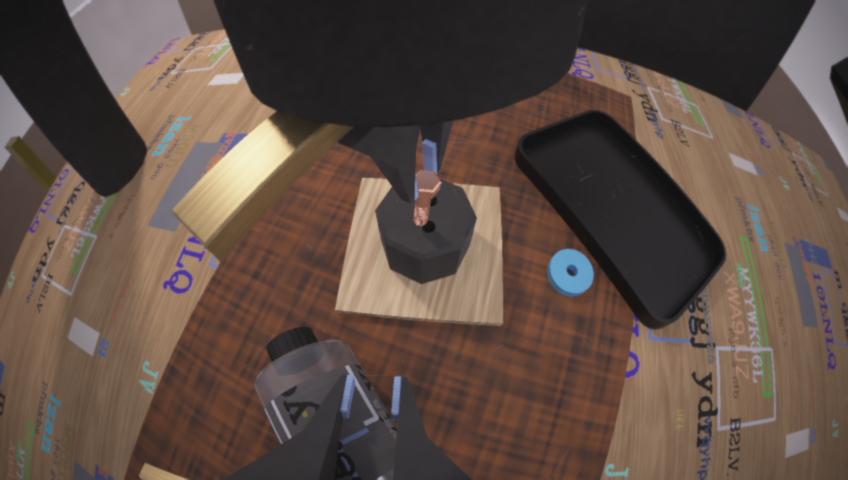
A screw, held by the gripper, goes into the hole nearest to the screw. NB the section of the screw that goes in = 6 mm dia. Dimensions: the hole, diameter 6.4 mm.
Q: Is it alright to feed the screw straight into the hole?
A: Not yet. Tilt the screw's upper end 5° left and 3° to the far side, pivoting on its tip. Shift the screw 0.0037 m right and 0.0009 m to the near side. Then guide it straight in.

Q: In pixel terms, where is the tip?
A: (420, 219)

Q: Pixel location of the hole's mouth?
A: (428, 226)

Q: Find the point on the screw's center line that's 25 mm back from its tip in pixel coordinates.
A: (425, 187)

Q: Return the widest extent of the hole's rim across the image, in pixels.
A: 14 px

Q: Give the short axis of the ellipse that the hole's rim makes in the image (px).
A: 12 px

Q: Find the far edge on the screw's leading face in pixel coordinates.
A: (420, 214)

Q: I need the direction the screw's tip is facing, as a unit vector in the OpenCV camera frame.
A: [-0.09, 0.42, 0.90]

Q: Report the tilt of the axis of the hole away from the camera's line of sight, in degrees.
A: 31°

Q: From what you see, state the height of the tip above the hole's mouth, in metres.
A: 0.0040 m

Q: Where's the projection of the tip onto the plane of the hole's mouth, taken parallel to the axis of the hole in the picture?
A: (420, 224)

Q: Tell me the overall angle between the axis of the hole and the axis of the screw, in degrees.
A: 6°
